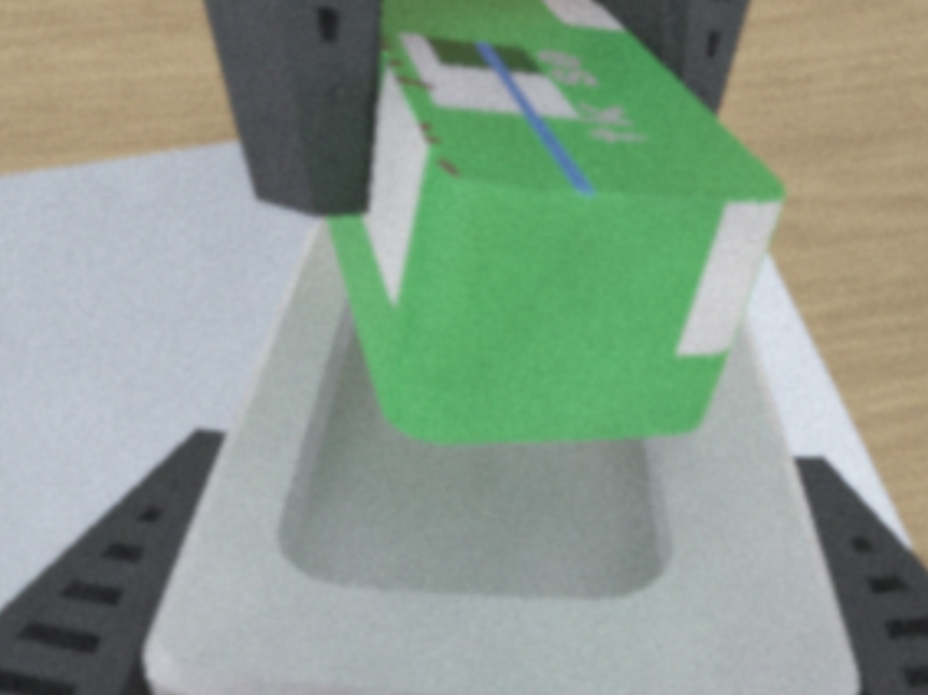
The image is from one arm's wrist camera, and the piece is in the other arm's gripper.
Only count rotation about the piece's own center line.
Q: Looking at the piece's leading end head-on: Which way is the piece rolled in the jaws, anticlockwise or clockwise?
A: anticlockwise
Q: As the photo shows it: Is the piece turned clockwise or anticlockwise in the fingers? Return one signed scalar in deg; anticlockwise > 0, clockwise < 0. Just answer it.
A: -19
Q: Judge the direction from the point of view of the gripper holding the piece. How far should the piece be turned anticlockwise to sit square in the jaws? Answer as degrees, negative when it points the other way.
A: 19
